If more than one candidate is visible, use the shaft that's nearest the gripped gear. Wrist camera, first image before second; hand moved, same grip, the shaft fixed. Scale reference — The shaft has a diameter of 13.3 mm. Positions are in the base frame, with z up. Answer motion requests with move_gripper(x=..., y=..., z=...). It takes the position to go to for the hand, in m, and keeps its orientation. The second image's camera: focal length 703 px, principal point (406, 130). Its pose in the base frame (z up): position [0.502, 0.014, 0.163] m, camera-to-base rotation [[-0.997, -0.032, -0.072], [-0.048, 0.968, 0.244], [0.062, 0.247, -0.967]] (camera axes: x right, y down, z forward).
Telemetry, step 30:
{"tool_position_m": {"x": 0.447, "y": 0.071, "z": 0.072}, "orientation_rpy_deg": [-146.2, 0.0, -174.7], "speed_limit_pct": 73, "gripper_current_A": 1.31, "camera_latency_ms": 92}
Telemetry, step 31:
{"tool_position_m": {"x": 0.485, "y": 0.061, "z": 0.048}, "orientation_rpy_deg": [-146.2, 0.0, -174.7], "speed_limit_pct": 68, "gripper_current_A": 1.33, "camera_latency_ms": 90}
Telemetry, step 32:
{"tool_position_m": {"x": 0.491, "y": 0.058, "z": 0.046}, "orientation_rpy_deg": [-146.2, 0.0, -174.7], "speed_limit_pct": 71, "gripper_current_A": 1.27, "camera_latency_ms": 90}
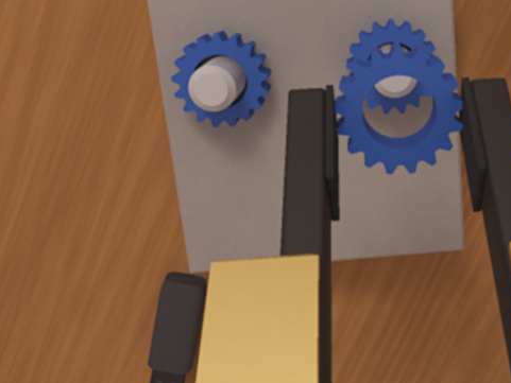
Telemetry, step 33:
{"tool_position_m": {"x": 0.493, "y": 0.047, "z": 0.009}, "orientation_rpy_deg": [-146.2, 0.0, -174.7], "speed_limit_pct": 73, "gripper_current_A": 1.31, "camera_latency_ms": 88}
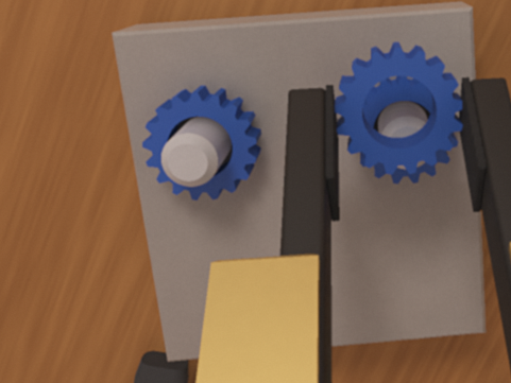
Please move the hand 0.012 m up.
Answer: move_gripper(x=0.493, y=0.047, z=0.021)

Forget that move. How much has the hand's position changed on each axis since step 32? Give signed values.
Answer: {"x": 0.002, "y": -0.011, "z": -0.037}
